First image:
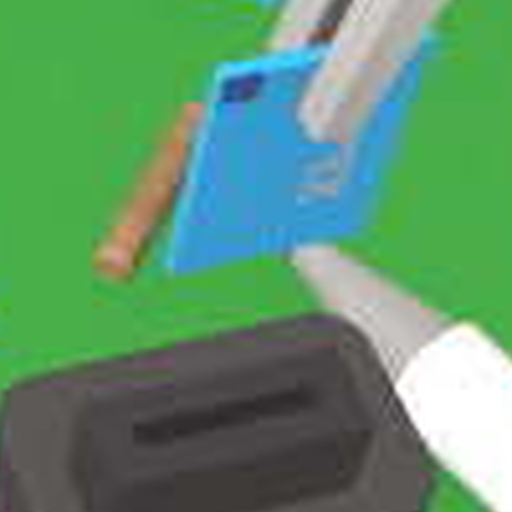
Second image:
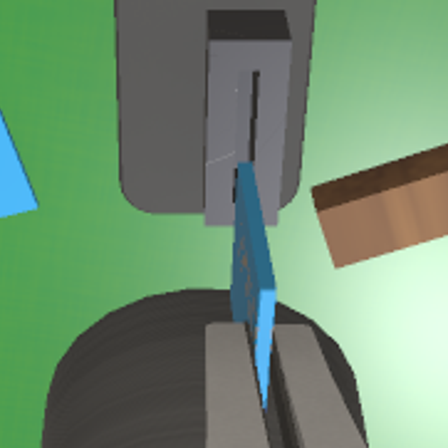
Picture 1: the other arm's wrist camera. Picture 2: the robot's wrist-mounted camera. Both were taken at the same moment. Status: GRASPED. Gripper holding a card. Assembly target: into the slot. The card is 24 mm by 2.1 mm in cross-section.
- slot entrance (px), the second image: (245, 139)
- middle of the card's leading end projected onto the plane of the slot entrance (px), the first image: (217, 401)
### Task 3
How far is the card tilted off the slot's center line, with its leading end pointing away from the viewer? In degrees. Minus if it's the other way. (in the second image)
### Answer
-1
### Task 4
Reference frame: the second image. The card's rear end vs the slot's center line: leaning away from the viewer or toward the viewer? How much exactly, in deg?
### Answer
away, 1 deg
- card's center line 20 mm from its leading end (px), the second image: (253, 309)
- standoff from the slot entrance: 28.9 mm
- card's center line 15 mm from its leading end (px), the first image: (291, 161)
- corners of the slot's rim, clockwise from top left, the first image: (130, 426), (315, 382), (326, 403), (140, 448)
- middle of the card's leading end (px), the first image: (263, 248)
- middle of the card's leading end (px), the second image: (240, 231)
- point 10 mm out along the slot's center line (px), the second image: (248, 167)
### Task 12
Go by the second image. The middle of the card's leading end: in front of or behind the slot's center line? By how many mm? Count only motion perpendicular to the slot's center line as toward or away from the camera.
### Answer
behind, 0.2 mm
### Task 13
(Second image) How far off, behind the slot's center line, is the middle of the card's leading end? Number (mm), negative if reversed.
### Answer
0.2
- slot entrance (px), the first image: (228, 415)
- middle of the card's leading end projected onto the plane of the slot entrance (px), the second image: (231, 142)
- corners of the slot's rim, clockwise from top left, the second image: (238, 70), (259, 70), (251, 203), (232, 203)
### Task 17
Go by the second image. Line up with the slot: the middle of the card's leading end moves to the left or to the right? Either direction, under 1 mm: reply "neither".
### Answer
right
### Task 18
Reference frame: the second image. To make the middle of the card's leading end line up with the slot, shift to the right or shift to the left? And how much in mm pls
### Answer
right, 2.4 mm
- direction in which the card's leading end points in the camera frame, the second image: [-0.04, -0.63, 0.78]
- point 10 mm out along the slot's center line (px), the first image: (244, 365)
